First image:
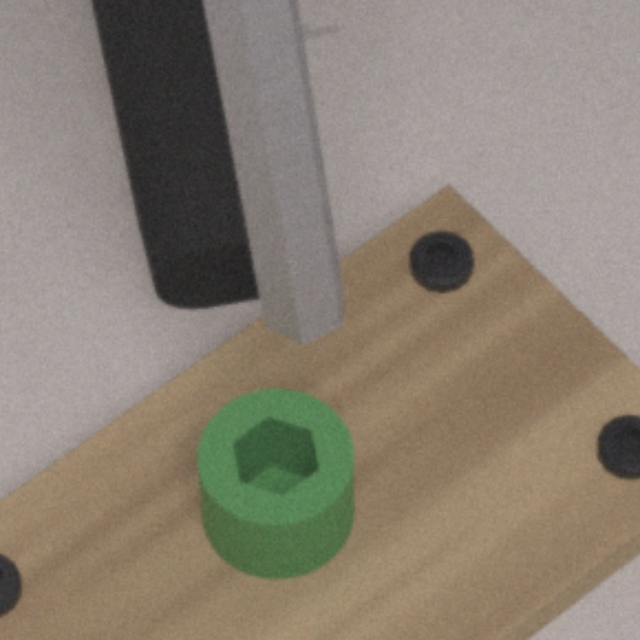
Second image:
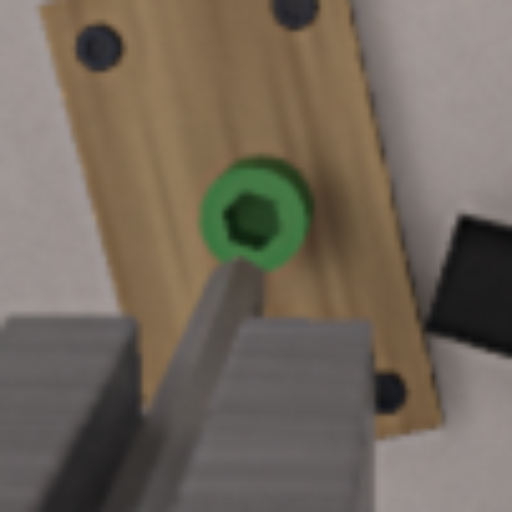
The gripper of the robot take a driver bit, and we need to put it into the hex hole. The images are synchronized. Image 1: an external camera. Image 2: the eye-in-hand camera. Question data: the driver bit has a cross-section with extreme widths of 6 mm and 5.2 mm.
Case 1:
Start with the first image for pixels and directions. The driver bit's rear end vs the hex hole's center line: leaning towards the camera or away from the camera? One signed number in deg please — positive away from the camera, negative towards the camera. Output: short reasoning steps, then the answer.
Tip at (305, 311)
30 mm back along its center line: (257, 37)
If it were straight, that would be at (298, 53)
The difference has a component of 18.3 px away from the camera
At about 13.06 px/mm, that's 18.3 / 13.06 = 1.4 mm
Its rear end leans asin(1.4 / 30) = 3° that way, so its tip points towards the camera
Answer: 3

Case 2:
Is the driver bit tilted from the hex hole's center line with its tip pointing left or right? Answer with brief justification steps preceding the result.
Tip at (305, 311)
30 mm back along its center line: (257, 37)
If it were straight, that would be at (298, 53)
The difference has a component of 40.9 px left
At about 16.16 px/mm, that's 40.9 / 16.16 = 2.5 mm
Its rear end leans asin(2.5 / 30) = 5° that way, so its tip points right
Answer: right

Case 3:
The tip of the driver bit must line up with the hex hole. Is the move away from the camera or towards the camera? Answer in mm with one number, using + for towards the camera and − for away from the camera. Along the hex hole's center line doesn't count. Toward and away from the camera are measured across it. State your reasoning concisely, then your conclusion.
The first image: tip at (305, 311), hex hole at (275, 455)
The second image: tip at (239, 285), hex hole at (252, 221)
Let g be the gap along the axis, d the offset away from the first image's camera, and s the offset to the right in the first image
s ≈ 2.4 mm
In the first image it looks 9.8 mm out along the axis: 0.5 g + 0.87 d - 0.01 s = 9.8
In the second image it looks 2.4 mm across the axis (right is positive): 0.99 d + 0.16 s = 2.4
Solving: g = 16.1 mm, d = 2.0 mm
Answer: 2.0

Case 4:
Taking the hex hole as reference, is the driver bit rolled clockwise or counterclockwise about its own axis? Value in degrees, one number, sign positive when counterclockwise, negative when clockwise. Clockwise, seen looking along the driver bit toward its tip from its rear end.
-13
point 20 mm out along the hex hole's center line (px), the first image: (269, 307)
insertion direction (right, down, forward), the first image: [0.00, 0.53, 0.85]
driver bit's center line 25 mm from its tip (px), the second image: (220, 338)
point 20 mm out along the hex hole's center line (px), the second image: (224, 263)
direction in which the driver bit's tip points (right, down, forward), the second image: [-0.10, -0.20, 0.97]
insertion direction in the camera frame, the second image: [-0.02, -0.26, 0.97]
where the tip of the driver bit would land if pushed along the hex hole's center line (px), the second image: (261, 249)
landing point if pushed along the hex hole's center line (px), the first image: (308, 429)

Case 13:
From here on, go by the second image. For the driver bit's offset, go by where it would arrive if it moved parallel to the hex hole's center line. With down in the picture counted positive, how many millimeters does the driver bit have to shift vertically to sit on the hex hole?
-3.1 mm
